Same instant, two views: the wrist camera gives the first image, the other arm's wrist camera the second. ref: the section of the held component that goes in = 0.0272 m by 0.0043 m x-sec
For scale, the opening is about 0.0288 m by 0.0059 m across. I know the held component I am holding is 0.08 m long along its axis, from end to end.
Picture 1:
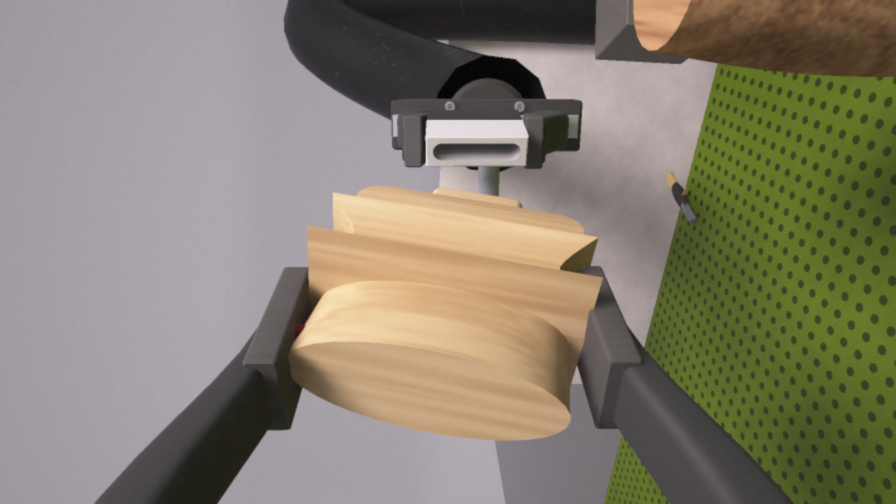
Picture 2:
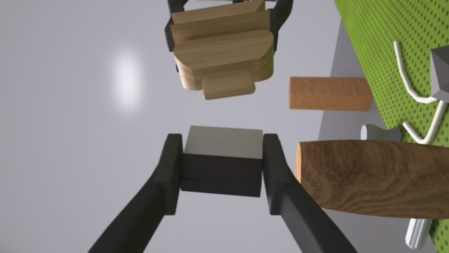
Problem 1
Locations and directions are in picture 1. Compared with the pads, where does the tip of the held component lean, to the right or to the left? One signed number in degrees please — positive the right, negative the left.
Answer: 10.2
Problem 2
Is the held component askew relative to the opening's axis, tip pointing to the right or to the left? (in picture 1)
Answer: Right
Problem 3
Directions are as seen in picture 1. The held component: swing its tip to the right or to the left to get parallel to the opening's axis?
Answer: Left
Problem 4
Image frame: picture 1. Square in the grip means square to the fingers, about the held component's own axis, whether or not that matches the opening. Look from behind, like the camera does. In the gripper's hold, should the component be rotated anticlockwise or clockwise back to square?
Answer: It should be rotated anticlockwise by 5.6 degrees.
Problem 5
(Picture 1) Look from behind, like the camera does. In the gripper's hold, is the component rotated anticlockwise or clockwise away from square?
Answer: It's rotated clockwise by 5.6 degrees.
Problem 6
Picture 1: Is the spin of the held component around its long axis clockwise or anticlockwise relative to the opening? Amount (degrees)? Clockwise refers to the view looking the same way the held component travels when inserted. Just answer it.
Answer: Clockwise, 5.6 degrees
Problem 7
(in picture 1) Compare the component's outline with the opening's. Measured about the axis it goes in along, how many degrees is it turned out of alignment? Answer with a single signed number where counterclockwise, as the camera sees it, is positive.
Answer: -5.6 degrees
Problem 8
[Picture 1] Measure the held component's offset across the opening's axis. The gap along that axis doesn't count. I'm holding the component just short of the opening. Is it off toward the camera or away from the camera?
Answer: It's off away from the camera.
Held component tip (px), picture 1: [477, 199]
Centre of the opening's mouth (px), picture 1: [476, 151]
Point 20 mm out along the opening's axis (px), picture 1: [480, 176]
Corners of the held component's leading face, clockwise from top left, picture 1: [437, 186], [520, 200], [518, 212], [436, 198]
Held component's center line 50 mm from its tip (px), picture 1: [450, 295]
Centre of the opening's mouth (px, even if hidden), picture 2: [226, 134]
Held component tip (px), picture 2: [229, 93]
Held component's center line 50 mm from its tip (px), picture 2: [222, 42]
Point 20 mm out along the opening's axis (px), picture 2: [230, 106]
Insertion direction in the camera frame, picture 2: [-0.11, 0.72, -0.69]
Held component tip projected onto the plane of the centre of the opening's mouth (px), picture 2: [225, 124]
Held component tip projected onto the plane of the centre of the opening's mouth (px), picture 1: [474, 170]
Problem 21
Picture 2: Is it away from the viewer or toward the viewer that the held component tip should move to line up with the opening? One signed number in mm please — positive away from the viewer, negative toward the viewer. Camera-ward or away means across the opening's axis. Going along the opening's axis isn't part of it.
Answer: 6.5
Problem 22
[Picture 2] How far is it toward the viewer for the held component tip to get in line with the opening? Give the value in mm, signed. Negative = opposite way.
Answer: -6.5
